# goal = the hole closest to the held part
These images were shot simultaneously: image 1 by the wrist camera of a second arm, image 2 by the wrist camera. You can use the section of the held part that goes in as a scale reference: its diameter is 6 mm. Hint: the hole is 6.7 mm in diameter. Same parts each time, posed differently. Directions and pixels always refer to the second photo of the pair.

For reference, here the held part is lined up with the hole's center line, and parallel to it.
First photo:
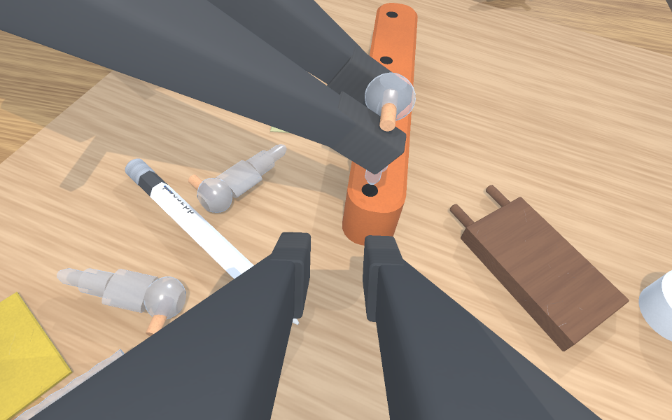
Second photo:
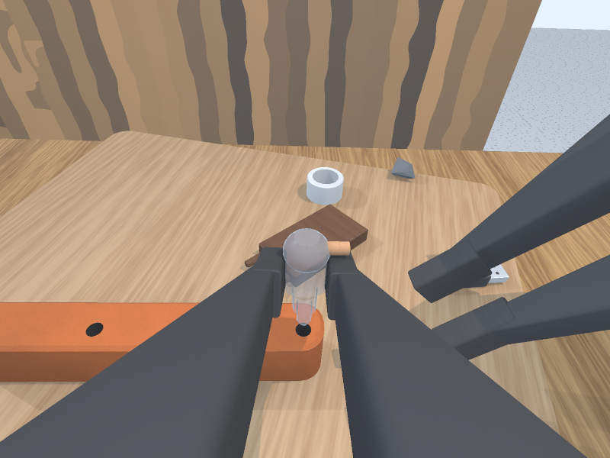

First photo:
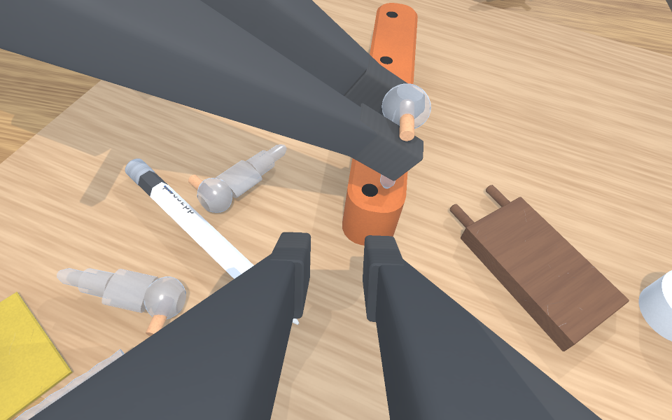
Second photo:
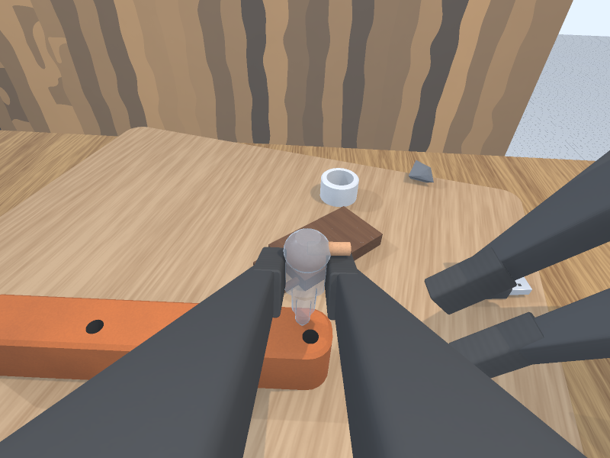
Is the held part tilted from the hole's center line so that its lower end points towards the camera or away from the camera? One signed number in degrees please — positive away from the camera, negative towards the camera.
0
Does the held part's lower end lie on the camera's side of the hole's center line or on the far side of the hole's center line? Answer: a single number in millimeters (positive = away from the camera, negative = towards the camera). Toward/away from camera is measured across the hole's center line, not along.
6.4
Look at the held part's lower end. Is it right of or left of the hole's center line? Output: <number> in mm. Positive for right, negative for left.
-3.6
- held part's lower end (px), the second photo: (302, 322)

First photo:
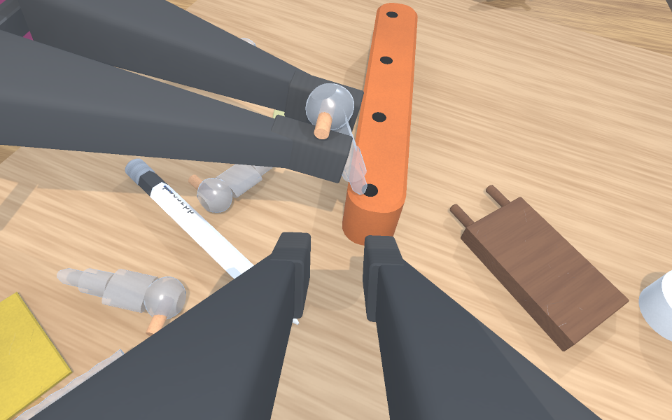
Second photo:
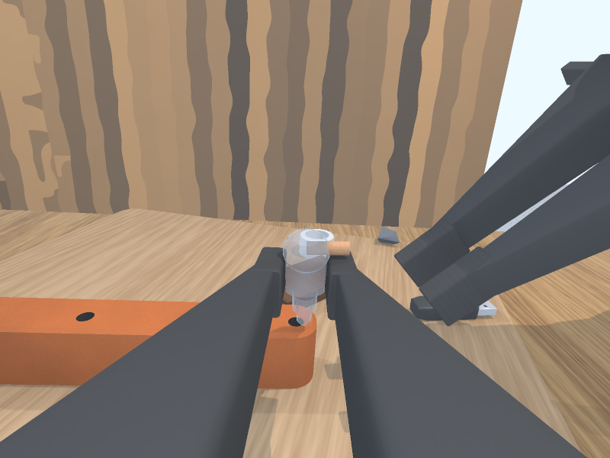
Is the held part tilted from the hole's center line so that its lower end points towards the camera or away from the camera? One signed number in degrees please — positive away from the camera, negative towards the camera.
21
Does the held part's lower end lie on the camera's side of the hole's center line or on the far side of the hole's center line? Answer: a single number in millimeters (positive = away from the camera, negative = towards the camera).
-3.2
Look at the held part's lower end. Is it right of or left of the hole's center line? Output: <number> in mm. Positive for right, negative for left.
3.3
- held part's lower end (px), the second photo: (303, 322)

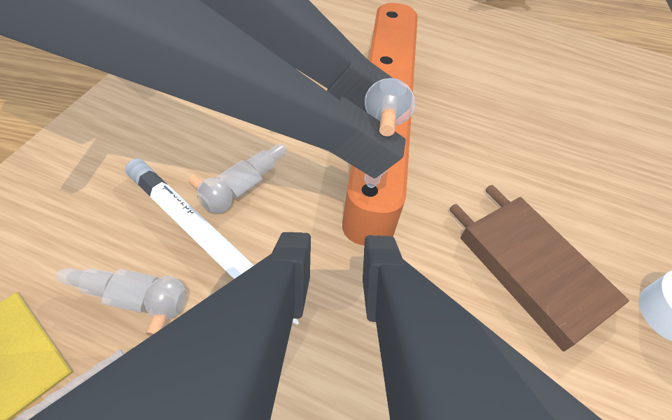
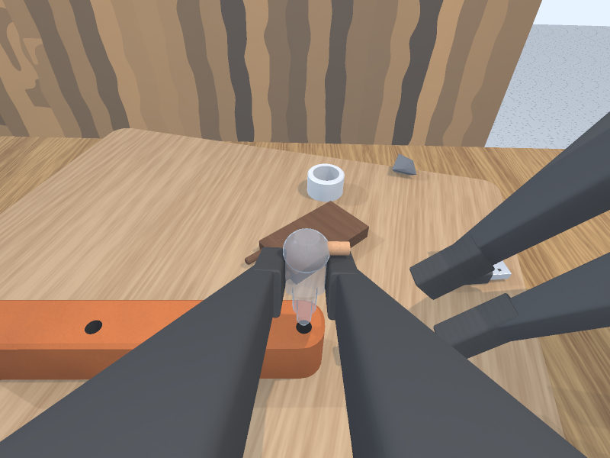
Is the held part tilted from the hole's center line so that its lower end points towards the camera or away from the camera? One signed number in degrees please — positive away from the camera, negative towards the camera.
0
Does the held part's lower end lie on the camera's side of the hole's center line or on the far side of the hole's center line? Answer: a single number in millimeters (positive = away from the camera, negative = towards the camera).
0.0
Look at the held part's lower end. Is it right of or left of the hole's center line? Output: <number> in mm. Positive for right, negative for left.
-0.2
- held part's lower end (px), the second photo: (303, 322)

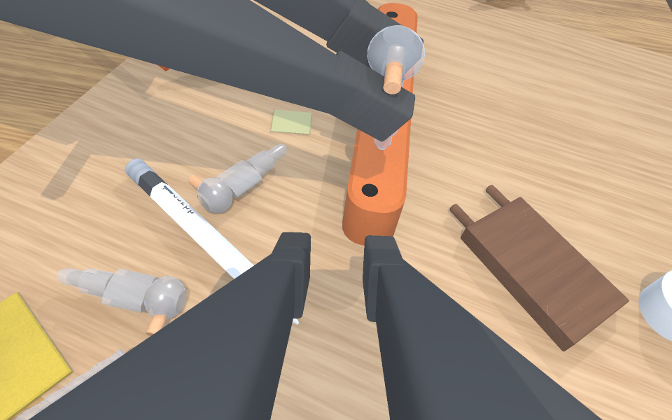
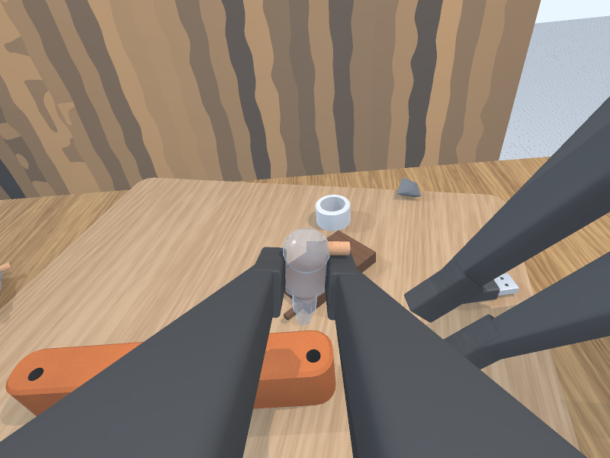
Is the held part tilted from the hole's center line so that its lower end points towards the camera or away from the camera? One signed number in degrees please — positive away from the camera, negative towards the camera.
4
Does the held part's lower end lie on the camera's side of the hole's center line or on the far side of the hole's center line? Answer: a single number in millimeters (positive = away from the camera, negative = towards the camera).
1.3
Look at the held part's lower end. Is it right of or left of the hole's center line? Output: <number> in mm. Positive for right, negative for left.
-2.0
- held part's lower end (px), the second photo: (303, 322)

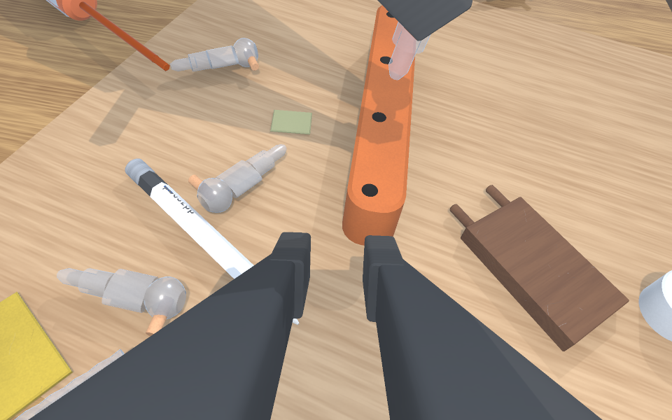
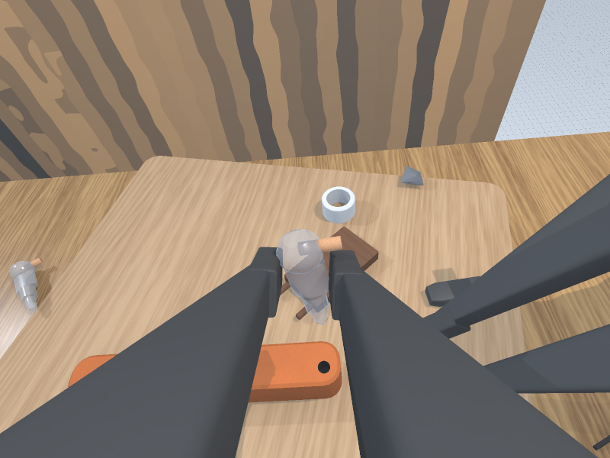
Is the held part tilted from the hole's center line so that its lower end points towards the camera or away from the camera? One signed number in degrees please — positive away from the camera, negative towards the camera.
-10
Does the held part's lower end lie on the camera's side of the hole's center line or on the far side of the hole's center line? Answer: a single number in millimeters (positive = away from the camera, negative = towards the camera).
-0.5
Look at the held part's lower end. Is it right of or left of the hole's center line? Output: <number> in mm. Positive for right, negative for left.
3.0
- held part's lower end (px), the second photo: (322, 321)
